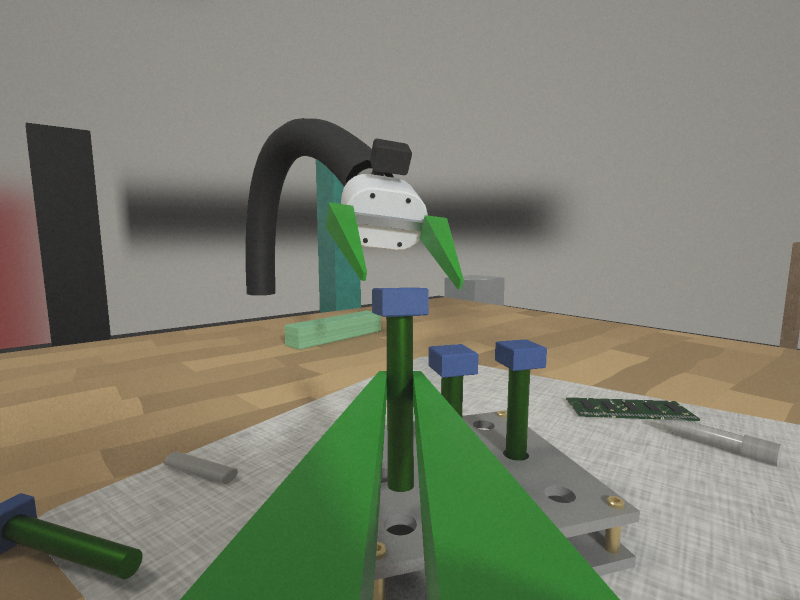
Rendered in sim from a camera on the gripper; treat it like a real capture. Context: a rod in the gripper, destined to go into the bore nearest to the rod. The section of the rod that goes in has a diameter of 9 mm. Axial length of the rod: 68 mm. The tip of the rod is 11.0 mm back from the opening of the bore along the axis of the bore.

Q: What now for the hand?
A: Swing the rod's rear end 6 degrees to the near side, pivoting on its tip. Move the rod 5 mm to the near side. Then push it straight in.
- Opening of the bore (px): [400, 524]
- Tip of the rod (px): [400, 485]
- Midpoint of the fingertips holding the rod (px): [399, 379]
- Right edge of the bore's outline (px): [416, 524]
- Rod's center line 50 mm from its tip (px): [399, 340]
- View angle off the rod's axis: 65 degrees
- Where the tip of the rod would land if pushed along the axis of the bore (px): [400, 515]
